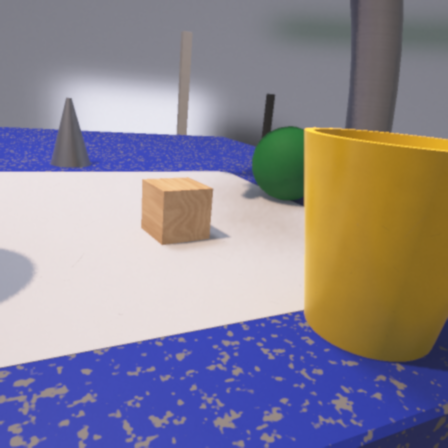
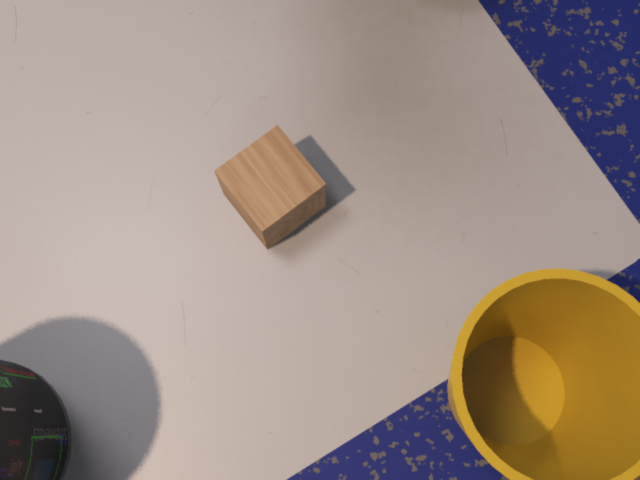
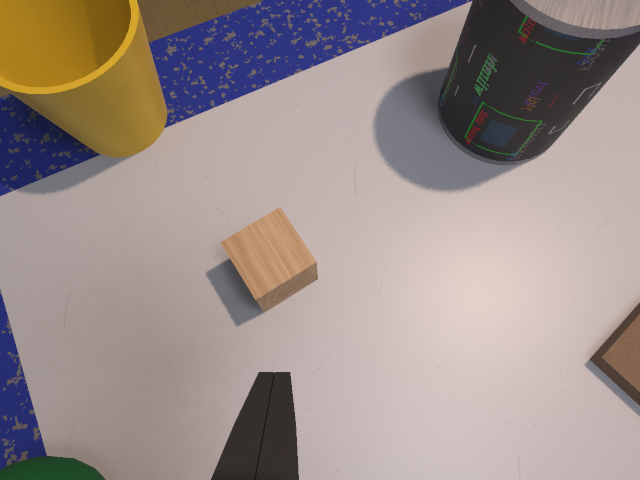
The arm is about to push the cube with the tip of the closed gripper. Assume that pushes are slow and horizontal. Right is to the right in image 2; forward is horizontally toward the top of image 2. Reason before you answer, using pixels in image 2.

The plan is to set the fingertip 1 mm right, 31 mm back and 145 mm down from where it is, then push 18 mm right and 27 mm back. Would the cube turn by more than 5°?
Center of mass: (272, 189)
Path: (221, 117) to (259, 172)
The line of the push goes through the center of mass.
That leaves almost no lever to turn it.
Answer: No.
